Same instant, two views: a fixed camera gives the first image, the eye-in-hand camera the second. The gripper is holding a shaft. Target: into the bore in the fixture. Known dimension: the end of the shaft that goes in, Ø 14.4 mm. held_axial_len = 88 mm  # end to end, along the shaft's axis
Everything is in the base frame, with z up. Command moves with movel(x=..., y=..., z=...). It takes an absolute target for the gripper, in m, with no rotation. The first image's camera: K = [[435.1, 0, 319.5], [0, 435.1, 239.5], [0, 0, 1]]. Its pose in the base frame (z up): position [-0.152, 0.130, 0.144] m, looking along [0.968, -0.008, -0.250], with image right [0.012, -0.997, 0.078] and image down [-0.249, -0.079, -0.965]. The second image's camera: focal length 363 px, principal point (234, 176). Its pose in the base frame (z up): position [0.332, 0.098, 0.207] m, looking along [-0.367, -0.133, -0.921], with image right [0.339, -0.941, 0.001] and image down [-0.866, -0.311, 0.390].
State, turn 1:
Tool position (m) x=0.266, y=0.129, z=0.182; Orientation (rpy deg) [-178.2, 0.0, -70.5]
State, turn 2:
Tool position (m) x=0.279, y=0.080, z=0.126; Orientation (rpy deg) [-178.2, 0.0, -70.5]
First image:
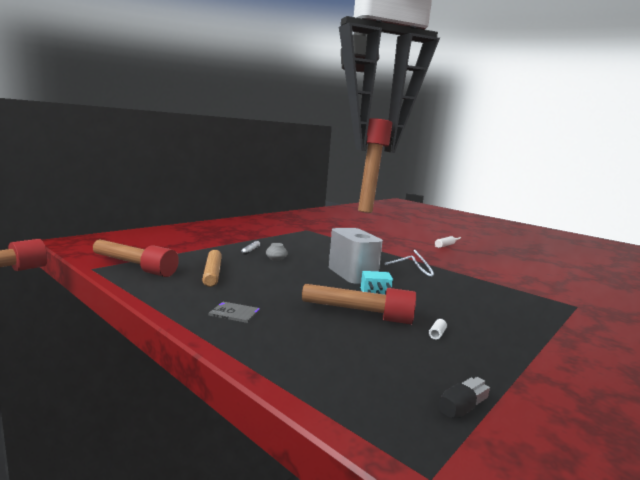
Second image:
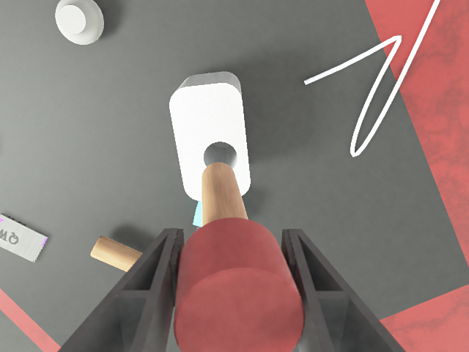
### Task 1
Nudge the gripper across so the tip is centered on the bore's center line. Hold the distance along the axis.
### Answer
movel(x=0.279, y=0.080, z=0.126)
